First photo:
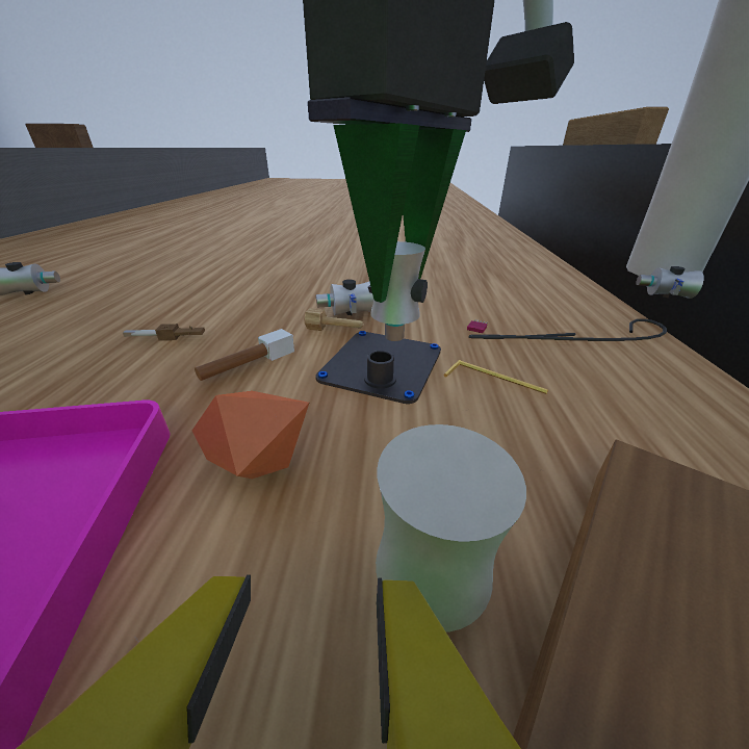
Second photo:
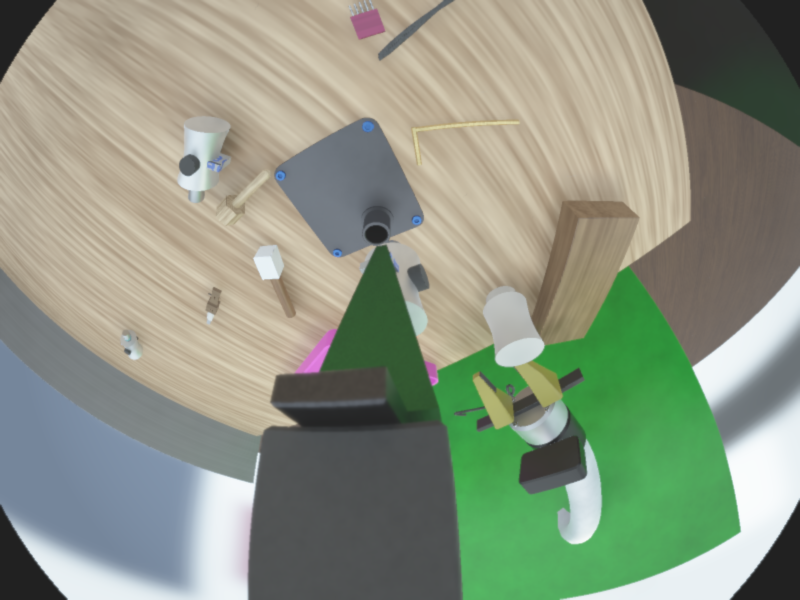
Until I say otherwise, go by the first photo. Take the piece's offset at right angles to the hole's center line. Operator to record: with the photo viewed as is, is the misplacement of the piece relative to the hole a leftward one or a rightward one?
Rightward

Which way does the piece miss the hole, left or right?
right

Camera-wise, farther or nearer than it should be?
Nearer

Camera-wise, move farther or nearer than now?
Farther

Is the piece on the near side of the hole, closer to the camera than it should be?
Yes
